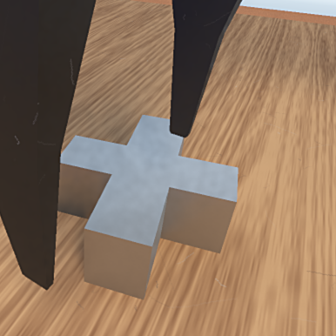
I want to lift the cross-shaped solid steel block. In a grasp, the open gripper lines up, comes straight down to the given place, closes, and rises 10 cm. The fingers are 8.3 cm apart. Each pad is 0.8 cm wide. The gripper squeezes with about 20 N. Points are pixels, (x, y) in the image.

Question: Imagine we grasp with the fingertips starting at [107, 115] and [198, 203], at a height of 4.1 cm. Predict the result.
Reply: The fingers miss it, and close on air.
